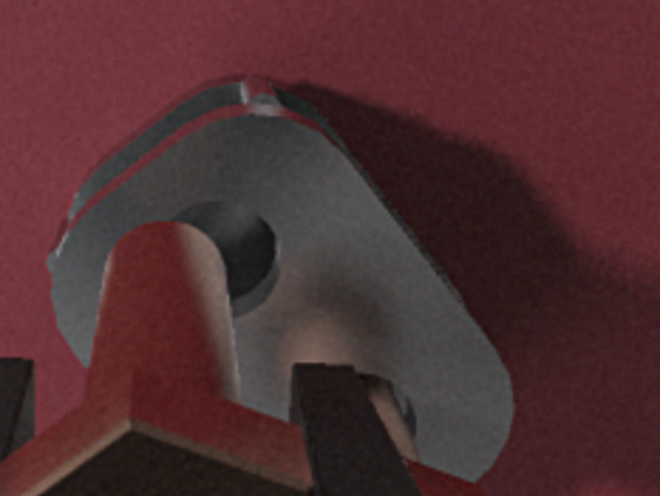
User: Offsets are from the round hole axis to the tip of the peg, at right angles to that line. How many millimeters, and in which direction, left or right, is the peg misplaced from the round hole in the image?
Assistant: 6.9 mm, left
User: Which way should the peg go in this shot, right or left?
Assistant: It should go right.
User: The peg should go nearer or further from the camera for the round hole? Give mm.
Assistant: Further, 6.7 mm.
